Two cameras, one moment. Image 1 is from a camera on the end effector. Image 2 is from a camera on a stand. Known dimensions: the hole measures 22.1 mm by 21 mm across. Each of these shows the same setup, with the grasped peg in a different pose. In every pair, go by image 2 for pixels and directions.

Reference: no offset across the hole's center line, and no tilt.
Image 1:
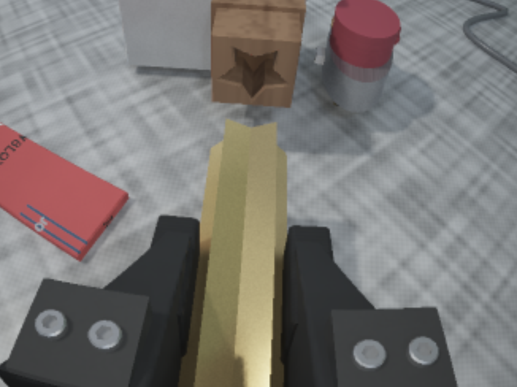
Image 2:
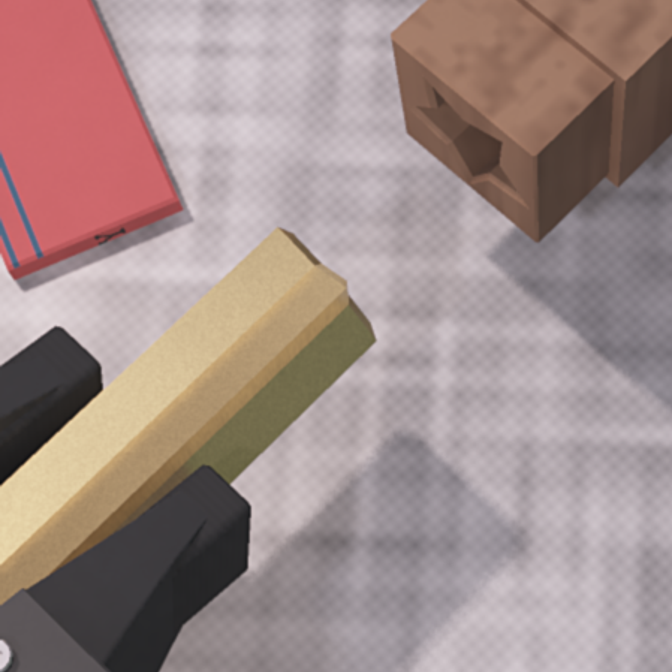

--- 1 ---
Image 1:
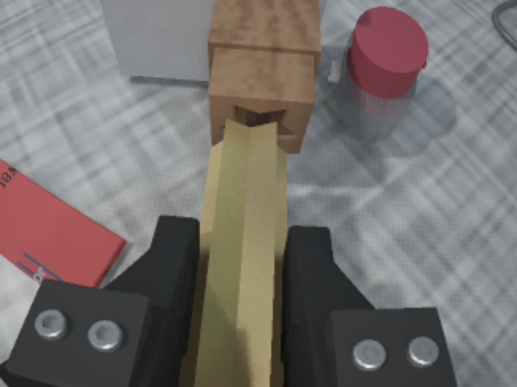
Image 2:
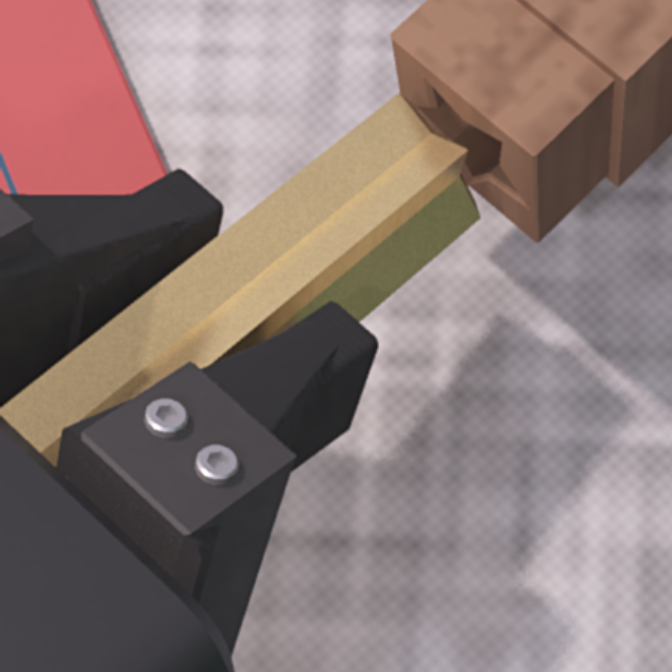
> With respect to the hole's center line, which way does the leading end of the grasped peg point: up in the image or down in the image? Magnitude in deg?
down, 4 deg
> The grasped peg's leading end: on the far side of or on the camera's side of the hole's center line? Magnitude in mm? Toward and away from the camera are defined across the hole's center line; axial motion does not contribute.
far side, 0.6 mm

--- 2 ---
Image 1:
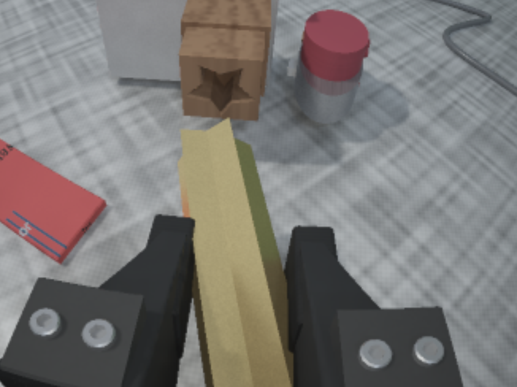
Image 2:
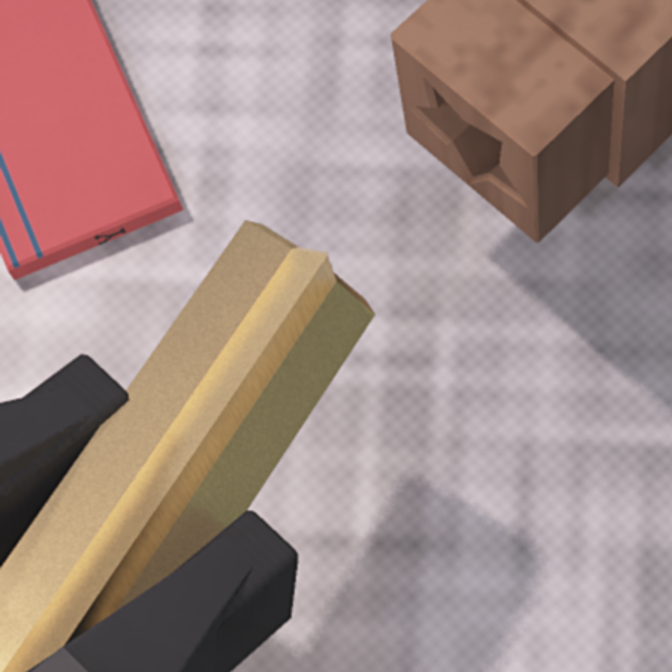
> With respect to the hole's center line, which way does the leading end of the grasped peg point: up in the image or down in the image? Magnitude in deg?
up, 12 deg
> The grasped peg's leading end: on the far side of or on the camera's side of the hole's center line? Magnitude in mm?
camera's side, 7.5 mm

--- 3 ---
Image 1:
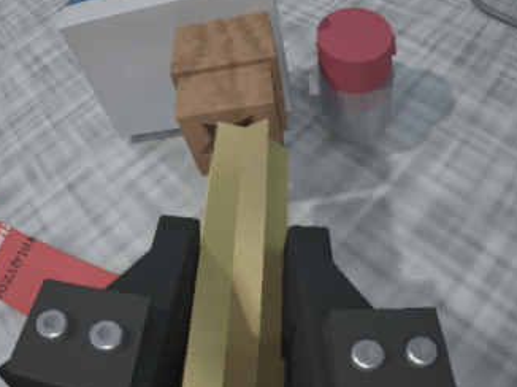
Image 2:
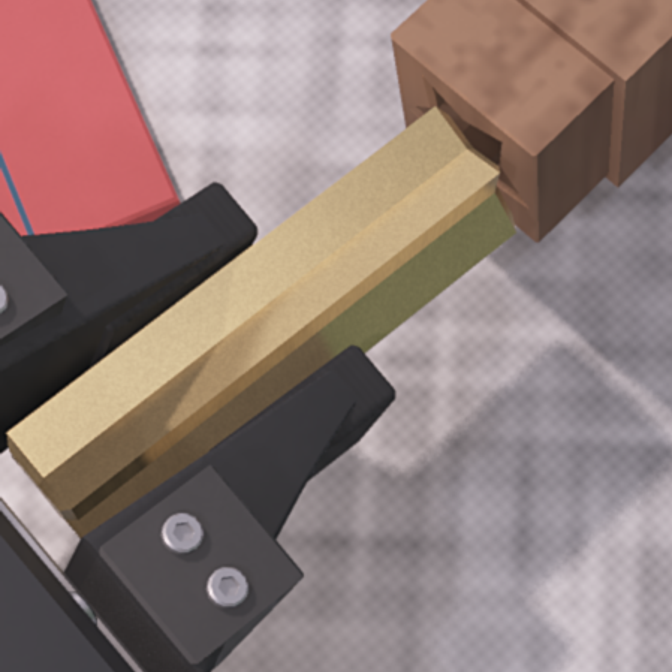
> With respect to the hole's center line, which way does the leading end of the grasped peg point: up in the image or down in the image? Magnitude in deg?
down, 6 deg
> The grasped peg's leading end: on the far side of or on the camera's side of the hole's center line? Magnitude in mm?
camera's side, 5.6 mm

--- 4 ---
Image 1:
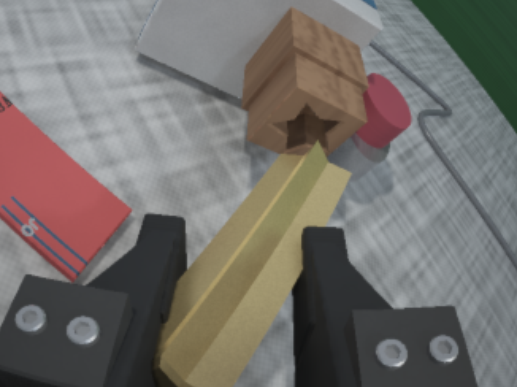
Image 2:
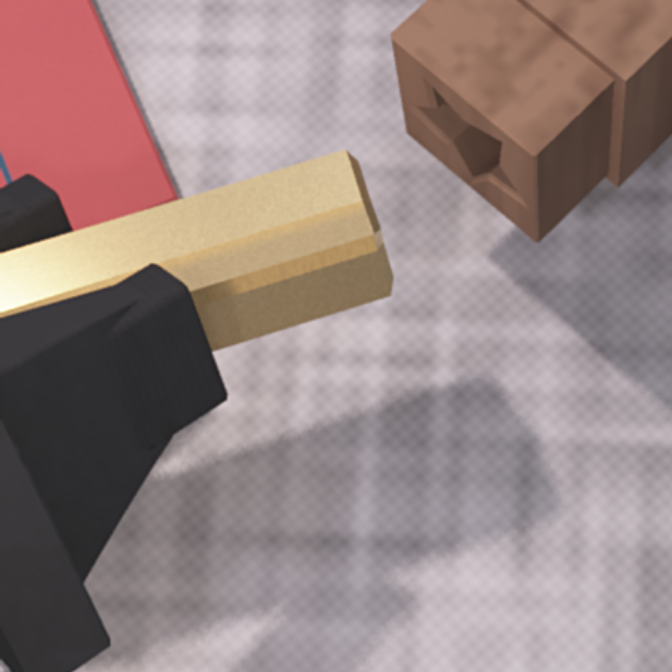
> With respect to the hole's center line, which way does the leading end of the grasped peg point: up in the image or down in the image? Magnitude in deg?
down, 26 deg
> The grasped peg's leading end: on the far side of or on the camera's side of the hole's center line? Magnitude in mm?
camera's side, 3.4 mm
